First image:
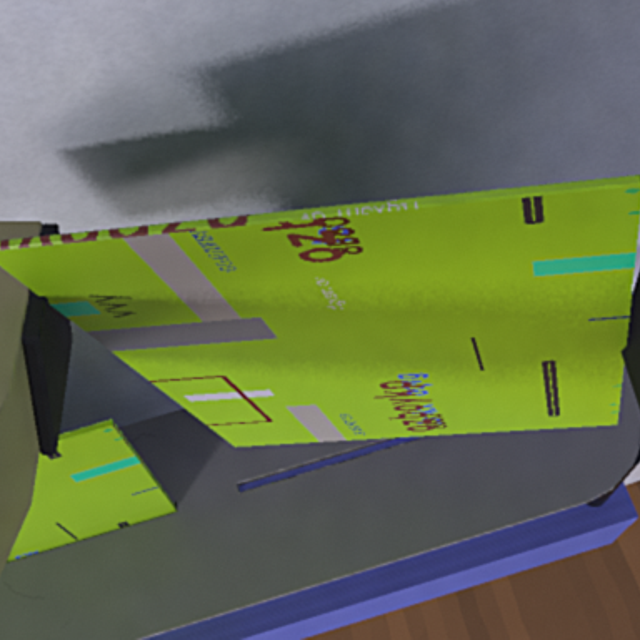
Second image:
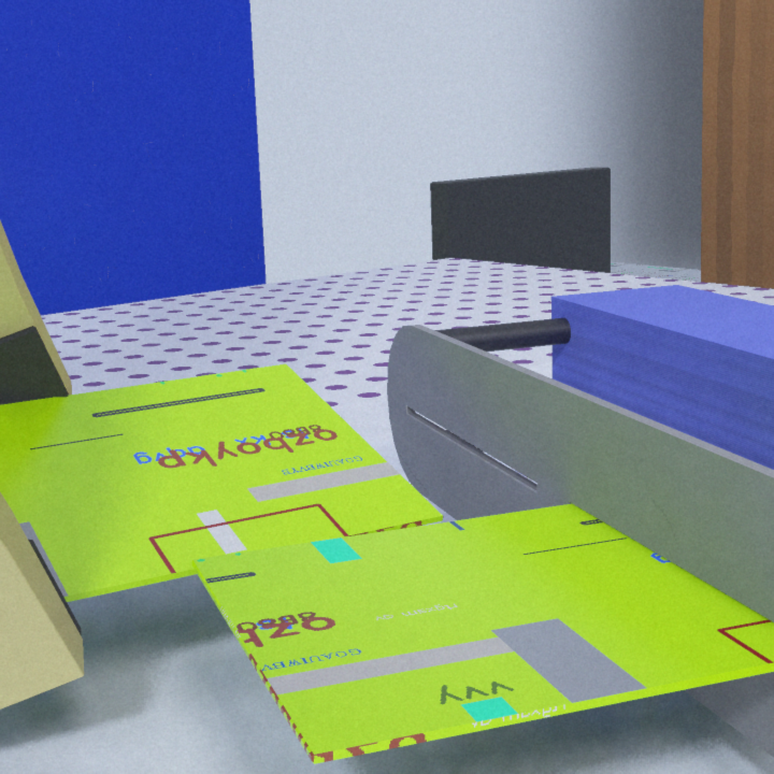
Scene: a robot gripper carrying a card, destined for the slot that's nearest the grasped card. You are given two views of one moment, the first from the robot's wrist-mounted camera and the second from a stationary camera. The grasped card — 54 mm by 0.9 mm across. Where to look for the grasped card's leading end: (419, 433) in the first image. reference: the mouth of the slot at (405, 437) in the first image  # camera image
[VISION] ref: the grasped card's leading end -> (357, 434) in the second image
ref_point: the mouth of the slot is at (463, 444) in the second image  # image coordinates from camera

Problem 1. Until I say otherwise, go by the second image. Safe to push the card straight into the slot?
No. Swing the card's back end 3 degrees toward the top of the picture and 9 degrees away from the viewer, pivoting on its leading end. Roll it 15 degrees anticlockwise, as seen from its back end. Shift the card 3.7 mm toward the bottom of the picture and 0.7 mm away from the viewer. Then guide it straight in.
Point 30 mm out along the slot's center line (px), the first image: (410, 383)
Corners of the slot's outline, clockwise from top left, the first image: (244, 481), (560, 386), (564, 394), (246, 489)
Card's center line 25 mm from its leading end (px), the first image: (395, 392)
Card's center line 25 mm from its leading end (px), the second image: (207, 460)
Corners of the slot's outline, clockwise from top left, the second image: (408, 407), (533, 481), (533, 489), (408, 414)
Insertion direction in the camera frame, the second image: [0.94, -0.10, 0.31]
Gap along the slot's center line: 17.8 mm
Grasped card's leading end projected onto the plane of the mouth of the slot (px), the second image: (462, 421)
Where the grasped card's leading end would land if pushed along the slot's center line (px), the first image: (415, 461)
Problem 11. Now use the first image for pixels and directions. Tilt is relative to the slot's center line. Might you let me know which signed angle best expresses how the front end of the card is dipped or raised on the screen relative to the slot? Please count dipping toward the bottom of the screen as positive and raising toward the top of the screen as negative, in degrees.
-2°
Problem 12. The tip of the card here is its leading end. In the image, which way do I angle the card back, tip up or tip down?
Tip down
